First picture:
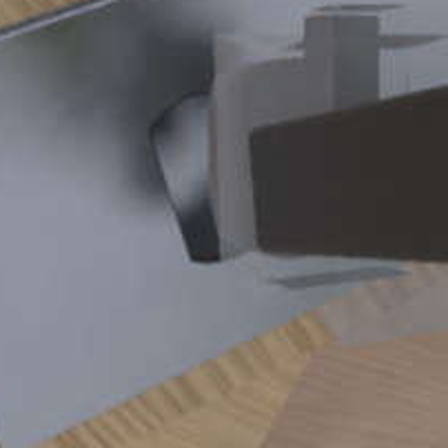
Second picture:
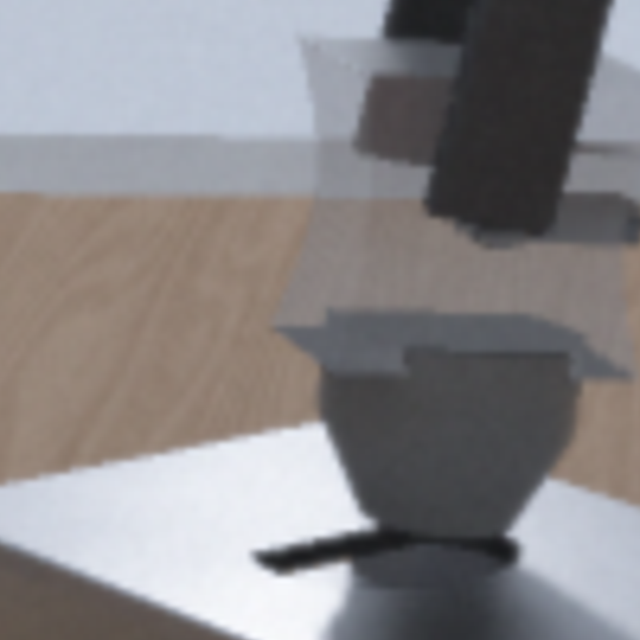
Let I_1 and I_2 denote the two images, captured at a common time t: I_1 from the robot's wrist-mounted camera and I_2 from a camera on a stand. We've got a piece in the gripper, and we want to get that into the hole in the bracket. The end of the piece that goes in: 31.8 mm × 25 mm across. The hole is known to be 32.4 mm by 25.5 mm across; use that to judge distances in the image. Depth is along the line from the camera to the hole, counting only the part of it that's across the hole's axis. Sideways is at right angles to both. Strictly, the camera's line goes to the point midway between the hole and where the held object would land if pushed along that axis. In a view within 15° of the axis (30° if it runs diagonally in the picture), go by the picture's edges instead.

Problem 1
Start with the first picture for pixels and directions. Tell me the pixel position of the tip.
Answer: (235, 151)

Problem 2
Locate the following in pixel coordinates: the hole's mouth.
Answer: (216, 178)

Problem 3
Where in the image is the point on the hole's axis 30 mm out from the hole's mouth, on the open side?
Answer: (288, 214)

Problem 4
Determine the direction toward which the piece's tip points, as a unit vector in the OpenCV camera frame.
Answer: [-0.37, -0.08, 0.92]

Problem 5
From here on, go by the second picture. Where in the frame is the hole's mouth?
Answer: (386, 551)

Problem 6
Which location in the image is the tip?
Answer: (435, 516)

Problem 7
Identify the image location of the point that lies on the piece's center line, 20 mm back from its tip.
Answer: (453, 357)

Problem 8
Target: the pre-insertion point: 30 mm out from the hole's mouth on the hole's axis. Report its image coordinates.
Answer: (385, 312)

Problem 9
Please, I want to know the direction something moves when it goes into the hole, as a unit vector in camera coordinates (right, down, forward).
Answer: [0.01, 0.95, 0.32]

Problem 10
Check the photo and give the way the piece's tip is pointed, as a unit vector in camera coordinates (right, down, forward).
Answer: [-0.10, 0.95, 0.29]

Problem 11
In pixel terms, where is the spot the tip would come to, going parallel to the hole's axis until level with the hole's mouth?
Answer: (435, 551)

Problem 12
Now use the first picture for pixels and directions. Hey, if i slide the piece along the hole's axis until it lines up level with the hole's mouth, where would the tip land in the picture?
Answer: (226, 148)

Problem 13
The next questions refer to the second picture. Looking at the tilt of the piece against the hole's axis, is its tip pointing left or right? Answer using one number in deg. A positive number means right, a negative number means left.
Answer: -6

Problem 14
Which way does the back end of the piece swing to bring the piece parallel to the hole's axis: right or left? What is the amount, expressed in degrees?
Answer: 6° left

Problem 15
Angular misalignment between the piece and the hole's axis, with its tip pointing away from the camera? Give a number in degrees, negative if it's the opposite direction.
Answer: -2

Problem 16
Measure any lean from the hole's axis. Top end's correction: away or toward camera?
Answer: toward

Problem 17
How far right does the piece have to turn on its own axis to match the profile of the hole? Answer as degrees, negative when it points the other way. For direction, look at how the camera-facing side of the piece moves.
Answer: 19

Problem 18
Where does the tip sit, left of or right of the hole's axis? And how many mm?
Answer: 6 mm right

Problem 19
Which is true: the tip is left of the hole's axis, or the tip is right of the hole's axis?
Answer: Right
